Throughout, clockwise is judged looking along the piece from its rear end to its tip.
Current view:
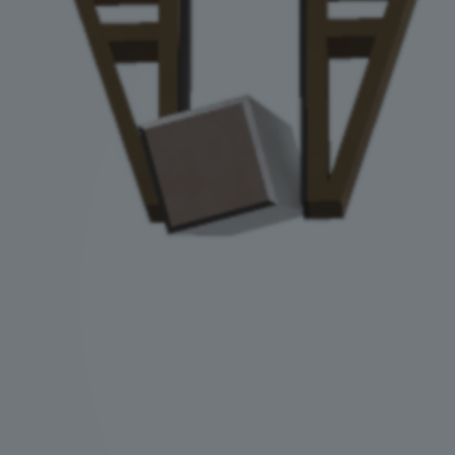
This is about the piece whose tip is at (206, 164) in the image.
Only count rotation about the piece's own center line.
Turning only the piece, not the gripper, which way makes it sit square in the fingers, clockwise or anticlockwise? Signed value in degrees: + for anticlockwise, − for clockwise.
14
